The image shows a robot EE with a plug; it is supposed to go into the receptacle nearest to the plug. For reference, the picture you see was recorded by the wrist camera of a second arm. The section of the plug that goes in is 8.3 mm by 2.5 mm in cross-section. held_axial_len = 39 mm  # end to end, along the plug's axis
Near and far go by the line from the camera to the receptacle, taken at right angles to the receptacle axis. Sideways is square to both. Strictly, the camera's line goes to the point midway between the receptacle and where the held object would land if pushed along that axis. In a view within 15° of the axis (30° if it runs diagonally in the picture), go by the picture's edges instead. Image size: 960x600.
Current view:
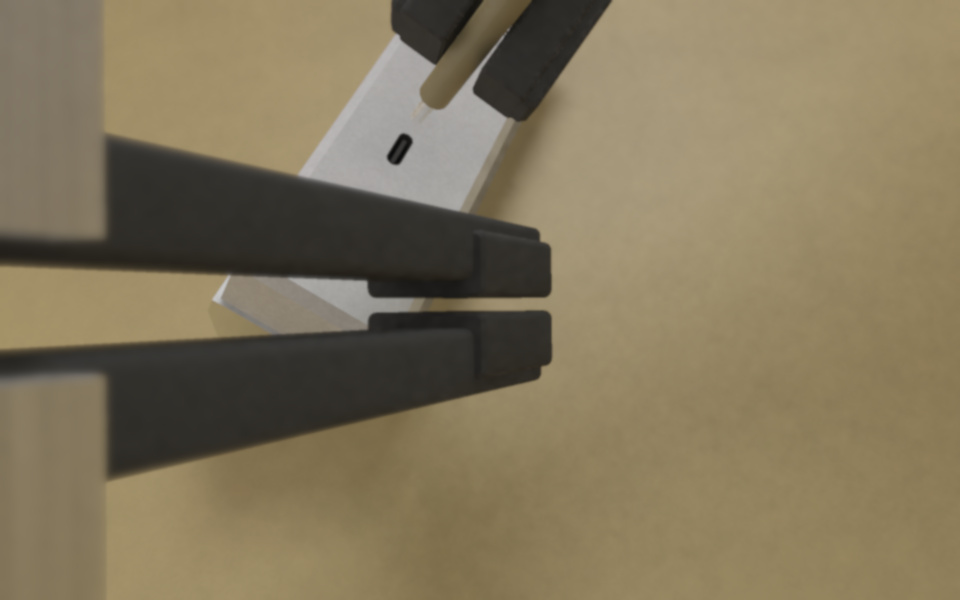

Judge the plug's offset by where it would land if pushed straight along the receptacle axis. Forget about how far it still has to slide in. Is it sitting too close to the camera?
Yes

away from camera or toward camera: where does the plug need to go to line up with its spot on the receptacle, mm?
away from camera, 2 mm

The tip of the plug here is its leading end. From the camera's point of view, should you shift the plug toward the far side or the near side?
The far side

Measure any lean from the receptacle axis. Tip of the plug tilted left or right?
Left

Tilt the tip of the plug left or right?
Right

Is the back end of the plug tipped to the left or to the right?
right

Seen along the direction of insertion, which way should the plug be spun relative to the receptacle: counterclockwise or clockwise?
It should be spun counterclockwise.
